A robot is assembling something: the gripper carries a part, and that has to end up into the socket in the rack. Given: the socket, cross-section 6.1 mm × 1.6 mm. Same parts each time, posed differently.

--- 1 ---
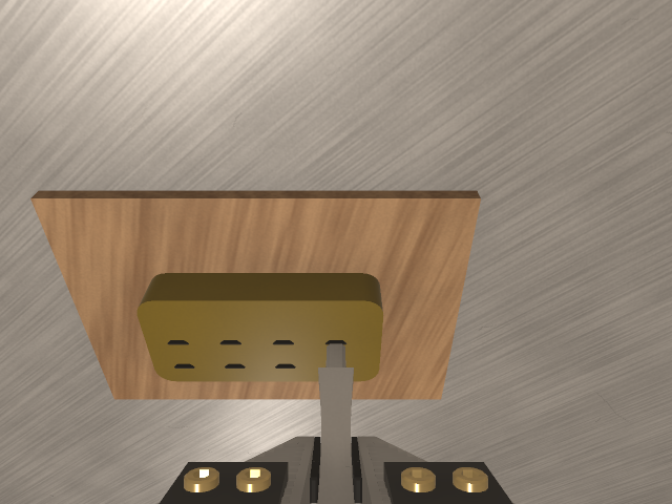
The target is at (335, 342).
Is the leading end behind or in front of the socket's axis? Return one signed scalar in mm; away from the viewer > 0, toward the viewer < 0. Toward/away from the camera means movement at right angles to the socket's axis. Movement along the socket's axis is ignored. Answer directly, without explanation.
0.0

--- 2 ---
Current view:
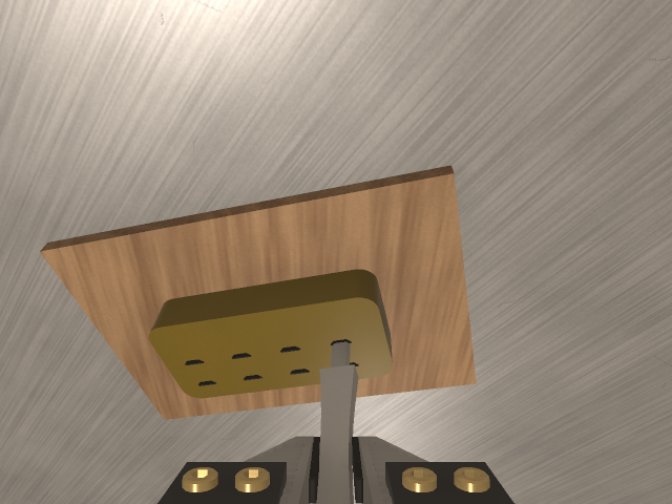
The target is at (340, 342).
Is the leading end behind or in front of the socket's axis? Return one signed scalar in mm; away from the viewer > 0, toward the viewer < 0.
0.0

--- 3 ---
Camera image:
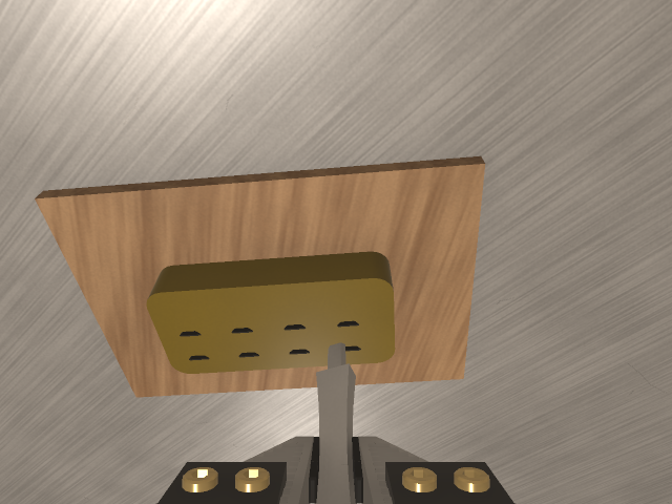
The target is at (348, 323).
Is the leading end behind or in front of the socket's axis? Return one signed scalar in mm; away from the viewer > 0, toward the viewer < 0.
6.5

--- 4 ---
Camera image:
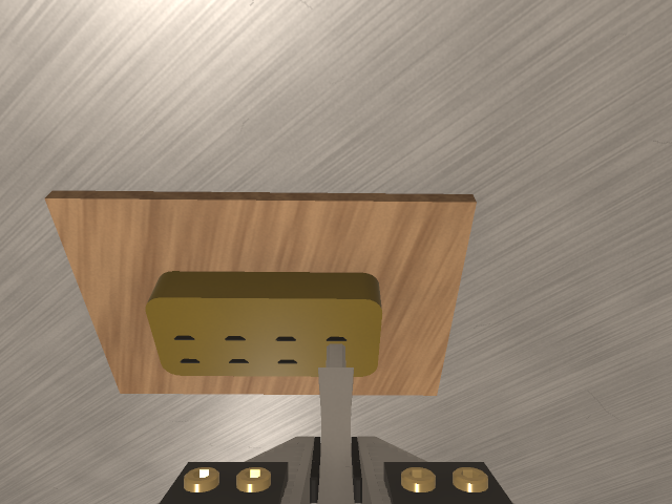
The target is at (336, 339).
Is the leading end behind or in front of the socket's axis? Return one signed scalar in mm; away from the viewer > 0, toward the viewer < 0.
-3.4

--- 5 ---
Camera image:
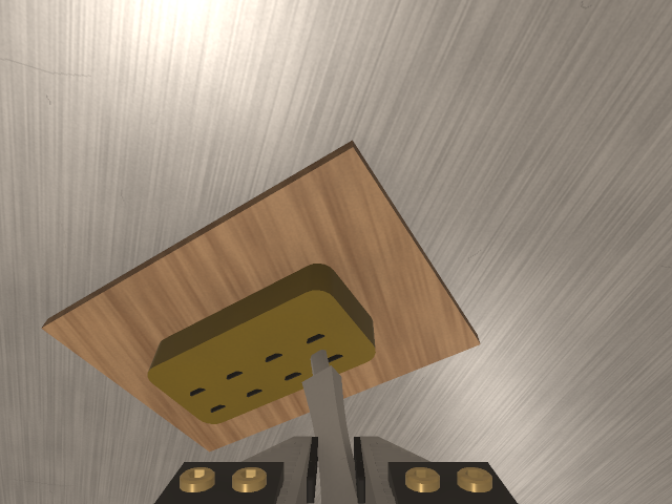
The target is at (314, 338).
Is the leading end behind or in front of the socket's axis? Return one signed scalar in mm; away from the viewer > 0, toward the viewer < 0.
2.7

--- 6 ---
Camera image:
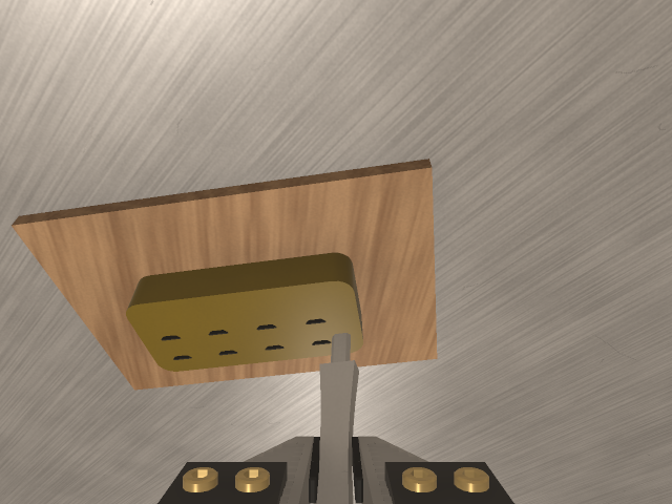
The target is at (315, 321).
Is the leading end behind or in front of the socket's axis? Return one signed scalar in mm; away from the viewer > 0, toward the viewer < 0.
-5.6

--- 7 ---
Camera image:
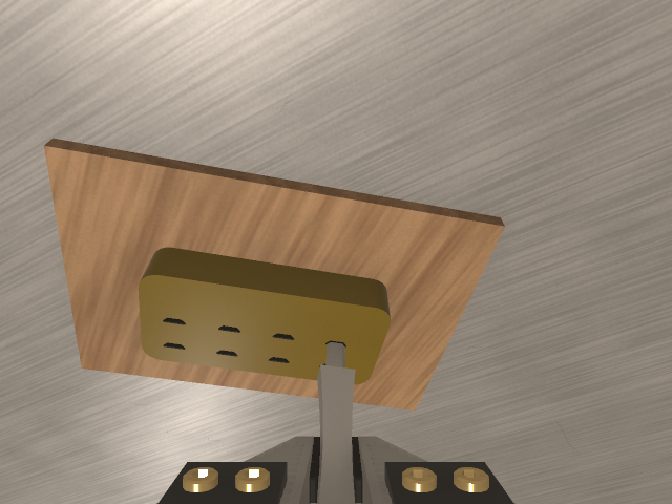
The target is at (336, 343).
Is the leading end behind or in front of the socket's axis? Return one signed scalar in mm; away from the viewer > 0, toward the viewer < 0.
0.0

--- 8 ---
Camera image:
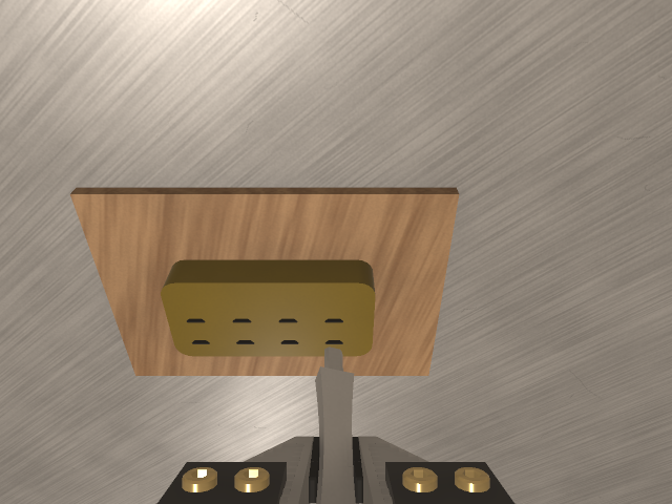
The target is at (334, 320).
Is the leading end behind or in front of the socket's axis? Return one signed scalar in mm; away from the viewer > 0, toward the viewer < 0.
-7.3
